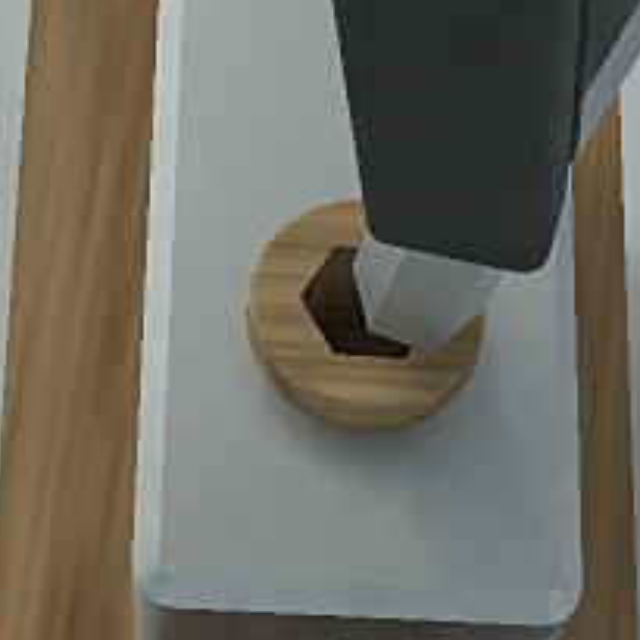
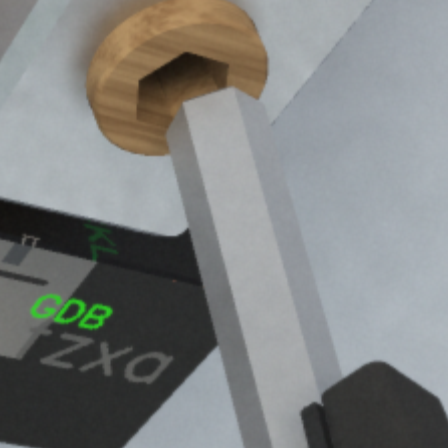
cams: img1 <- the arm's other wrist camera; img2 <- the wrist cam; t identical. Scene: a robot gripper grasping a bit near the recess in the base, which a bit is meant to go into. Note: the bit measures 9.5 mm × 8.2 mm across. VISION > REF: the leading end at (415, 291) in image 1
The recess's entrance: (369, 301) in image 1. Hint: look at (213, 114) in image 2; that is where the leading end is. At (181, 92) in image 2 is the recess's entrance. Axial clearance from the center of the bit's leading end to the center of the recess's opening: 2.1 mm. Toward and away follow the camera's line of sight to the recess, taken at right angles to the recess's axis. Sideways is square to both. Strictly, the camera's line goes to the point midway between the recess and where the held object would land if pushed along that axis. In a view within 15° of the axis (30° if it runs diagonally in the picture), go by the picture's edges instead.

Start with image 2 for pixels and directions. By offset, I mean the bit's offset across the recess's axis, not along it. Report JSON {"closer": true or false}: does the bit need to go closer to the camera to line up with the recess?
{"closer": true}
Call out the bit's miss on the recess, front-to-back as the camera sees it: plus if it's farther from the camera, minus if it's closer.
+2 mm
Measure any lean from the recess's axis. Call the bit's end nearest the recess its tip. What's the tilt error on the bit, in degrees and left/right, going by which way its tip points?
6° right
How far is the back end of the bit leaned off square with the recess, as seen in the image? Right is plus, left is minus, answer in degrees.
-6°
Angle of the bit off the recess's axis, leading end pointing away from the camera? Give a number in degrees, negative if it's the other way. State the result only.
-8
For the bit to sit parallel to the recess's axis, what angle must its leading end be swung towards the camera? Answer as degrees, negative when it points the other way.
-8
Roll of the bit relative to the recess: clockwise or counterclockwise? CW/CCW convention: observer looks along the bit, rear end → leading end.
clockwise
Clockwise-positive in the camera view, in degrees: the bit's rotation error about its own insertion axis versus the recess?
14°
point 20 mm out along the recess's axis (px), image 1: (405, 135)
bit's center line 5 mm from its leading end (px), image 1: (428, 265)
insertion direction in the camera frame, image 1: [-0.16, 0.28, 0.95]
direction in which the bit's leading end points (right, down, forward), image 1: [-0.21, 0.11, 0.97]
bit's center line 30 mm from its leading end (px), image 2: (286, 388)
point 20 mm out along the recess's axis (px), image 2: (242, 243)
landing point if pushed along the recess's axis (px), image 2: (207, 100)
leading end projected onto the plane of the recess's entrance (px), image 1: (411, 305)
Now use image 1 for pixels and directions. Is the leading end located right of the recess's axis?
yes
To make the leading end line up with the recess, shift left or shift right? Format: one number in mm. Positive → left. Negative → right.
+3
